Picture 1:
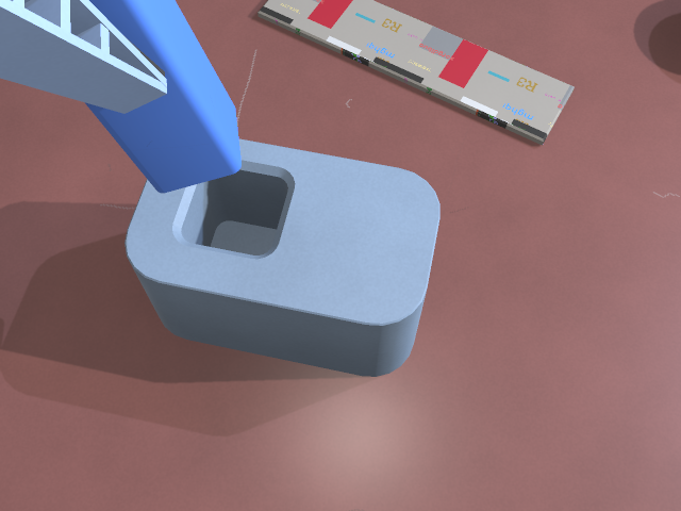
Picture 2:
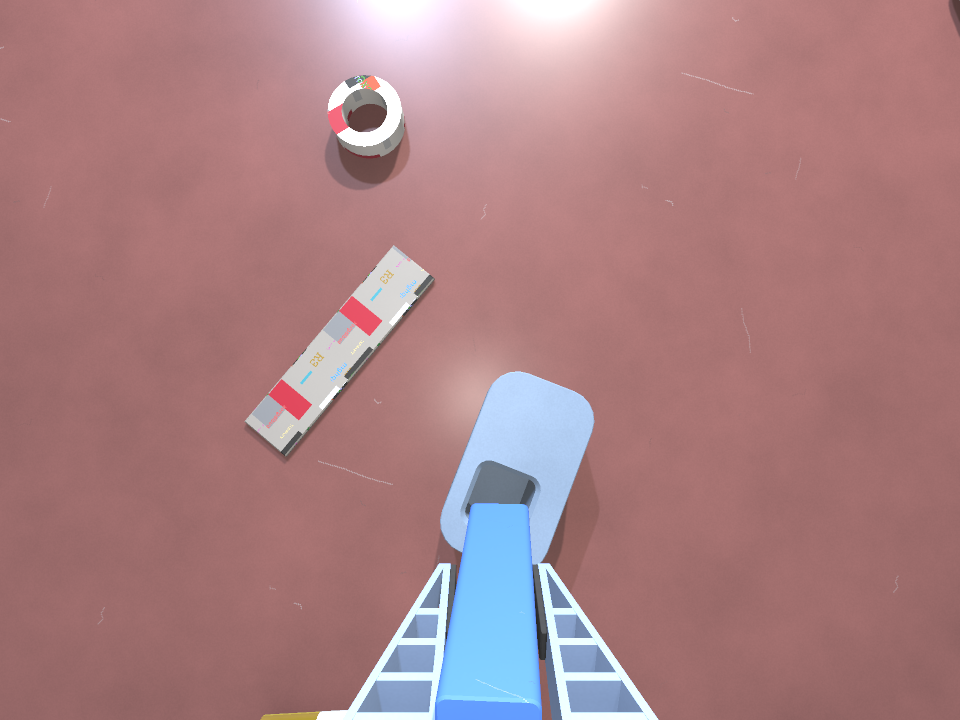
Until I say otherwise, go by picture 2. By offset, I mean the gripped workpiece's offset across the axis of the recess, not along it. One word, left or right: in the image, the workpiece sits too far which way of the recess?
left
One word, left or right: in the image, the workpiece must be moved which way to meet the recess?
right
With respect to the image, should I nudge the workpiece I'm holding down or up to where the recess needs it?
up
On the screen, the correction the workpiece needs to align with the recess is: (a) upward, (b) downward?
(a) upward
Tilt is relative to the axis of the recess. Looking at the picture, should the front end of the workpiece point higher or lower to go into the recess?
lower
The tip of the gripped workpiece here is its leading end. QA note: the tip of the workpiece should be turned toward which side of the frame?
Left
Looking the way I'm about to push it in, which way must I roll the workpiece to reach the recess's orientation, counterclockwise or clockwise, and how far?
Clockwise, 21°.
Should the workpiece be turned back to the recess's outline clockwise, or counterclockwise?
clockwise
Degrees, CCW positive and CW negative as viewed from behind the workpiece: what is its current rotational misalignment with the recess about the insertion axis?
21°
